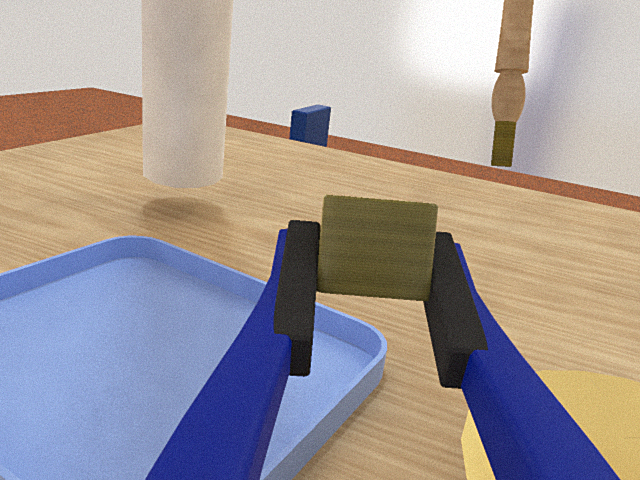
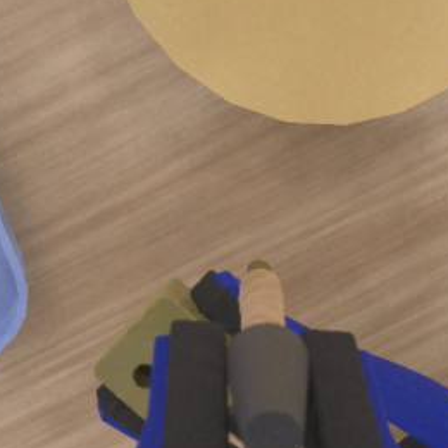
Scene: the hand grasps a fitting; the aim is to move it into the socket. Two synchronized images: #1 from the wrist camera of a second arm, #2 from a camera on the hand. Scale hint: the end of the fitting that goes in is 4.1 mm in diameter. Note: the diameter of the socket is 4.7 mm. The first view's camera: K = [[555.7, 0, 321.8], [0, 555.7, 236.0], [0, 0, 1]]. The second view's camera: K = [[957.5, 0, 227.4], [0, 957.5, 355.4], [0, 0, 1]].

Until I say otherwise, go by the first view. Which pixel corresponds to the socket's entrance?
(354, 196)
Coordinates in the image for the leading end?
(501, 166)
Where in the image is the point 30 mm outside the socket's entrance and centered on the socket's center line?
(367, 47)
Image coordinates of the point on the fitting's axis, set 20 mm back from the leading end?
(511, 65)
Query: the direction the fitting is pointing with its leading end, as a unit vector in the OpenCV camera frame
[-0.07, 0.99, 0.11]
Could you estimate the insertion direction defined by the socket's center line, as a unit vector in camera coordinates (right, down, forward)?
[-0.08, 0.99, 0.08]
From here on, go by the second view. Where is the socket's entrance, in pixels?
(145, 376)
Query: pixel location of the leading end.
(258, 271)
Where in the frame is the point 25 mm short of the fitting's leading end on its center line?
(262, 309)
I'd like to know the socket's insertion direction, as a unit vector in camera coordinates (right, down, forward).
[0.03, -0.26, 0.96]
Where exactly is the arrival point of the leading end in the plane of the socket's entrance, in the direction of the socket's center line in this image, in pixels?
(258, 263)
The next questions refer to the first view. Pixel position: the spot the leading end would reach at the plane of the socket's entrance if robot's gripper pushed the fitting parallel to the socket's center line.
(496, 208)
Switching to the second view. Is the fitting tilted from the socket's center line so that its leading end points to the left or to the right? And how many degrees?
0.9° left
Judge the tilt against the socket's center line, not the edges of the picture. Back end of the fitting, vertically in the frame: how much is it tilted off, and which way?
1.9°, down
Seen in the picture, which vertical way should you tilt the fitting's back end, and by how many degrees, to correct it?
Up, 1.9°
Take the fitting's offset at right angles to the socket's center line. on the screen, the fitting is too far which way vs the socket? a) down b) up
b
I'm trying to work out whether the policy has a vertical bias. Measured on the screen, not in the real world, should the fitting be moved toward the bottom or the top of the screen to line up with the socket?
Bottom
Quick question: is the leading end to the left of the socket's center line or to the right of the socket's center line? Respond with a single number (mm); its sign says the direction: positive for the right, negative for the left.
20
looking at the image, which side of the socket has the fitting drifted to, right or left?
right
